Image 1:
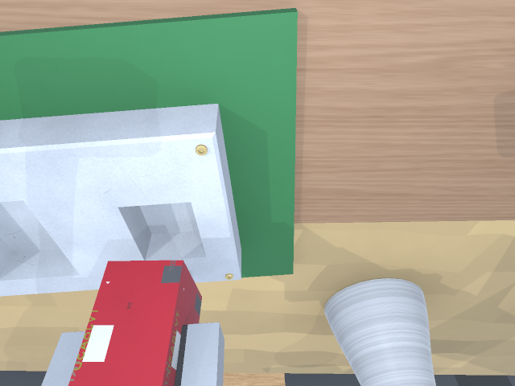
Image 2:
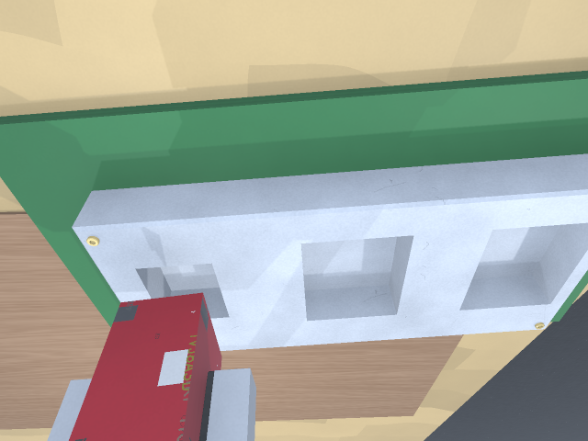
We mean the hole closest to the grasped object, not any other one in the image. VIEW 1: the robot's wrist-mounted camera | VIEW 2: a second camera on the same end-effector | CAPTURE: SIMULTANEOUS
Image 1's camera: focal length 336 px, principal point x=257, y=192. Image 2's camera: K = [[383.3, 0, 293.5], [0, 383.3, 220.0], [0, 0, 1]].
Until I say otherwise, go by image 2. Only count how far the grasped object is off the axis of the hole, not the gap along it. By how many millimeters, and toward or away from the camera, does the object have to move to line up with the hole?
5 mm away from the camera.
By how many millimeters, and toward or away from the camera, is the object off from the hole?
5 mm toward the camera.
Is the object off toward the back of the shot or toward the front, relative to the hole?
Toward the front
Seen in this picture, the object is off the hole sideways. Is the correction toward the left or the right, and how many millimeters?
Toward the right, 1 mm
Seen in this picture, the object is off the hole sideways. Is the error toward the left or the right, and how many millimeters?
Toward the left, 1 mm
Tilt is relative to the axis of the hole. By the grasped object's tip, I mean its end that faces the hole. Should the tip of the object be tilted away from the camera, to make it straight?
No
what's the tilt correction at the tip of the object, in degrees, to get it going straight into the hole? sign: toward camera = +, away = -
+9°
